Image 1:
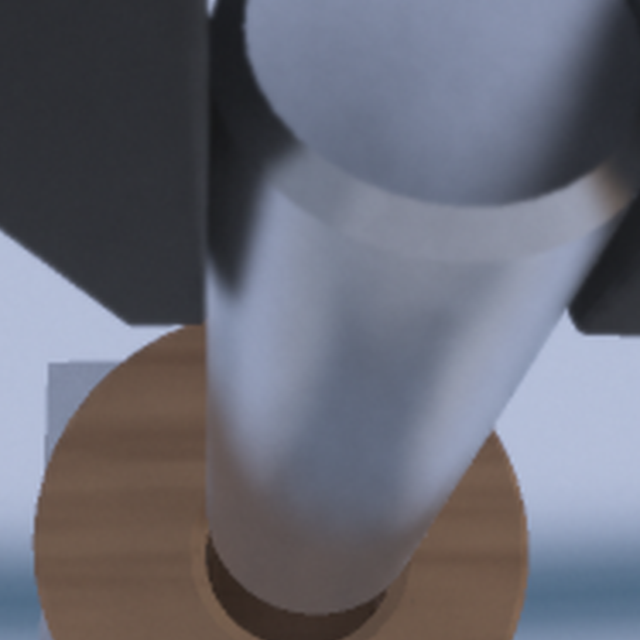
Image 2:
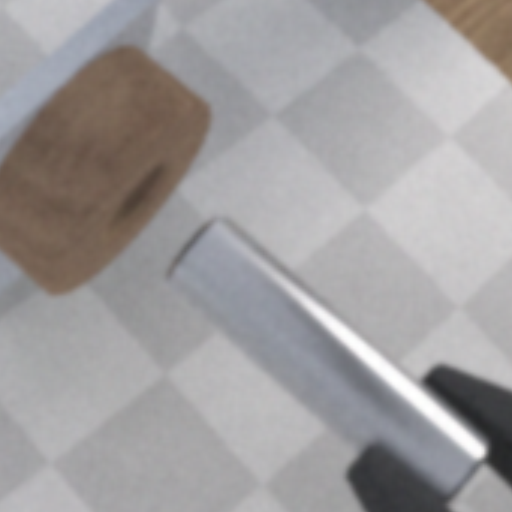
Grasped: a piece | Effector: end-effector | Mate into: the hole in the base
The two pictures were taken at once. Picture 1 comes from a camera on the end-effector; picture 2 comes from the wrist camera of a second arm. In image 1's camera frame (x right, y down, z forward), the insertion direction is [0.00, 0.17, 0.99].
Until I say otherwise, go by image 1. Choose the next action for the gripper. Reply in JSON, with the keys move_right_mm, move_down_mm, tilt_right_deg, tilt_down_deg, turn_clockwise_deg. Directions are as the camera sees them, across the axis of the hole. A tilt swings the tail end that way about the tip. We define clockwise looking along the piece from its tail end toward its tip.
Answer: {"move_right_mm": -0.1, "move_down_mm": 0.0, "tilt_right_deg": 0, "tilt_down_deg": 0, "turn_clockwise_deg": 0}
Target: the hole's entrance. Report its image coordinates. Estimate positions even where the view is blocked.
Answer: (301, 551)
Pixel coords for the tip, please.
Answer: (313, 513)
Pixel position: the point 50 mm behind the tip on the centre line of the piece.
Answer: (359, 352)
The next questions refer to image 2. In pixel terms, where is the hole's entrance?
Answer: (138, 202)
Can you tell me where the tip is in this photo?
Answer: (192, 247)
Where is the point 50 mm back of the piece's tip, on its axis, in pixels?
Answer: (335, 370)
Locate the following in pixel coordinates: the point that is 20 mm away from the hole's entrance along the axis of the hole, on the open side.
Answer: (194, 249)
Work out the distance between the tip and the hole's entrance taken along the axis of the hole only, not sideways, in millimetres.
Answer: 19.0 mm
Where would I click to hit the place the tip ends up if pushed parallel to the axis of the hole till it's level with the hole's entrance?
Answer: (138, 201)
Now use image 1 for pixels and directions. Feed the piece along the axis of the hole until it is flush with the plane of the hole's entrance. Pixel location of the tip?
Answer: (301, 551)
